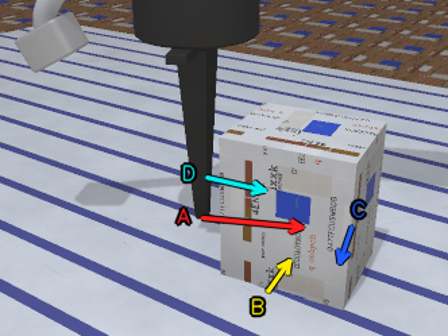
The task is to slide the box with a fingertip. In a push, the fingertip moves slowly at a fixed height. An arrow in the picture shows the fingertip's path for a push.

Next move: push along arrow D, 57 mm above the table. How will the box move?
It slides, and turns counterclockwise by about 15° (seen from above).
